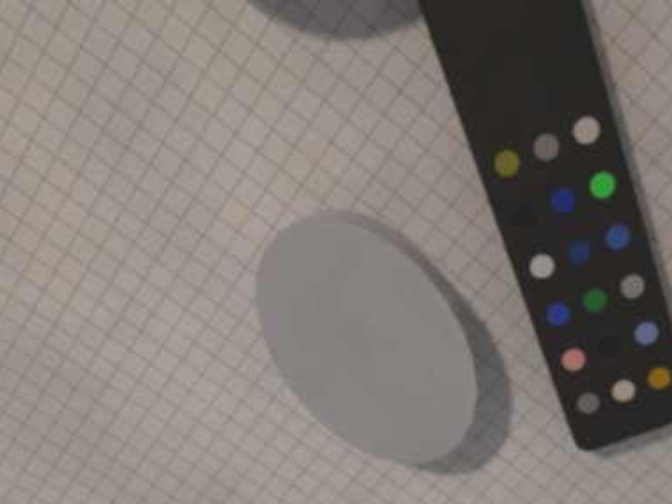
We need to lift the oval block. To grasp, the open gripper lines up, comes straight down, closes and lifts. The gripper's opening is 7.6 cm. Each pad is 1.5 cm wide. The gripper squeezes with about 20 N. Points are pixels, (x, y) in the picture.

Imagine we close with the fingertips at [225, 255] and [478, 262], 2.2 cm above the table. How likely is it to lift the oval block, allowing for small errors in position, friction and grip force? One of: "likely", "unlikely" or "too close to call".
too close to call
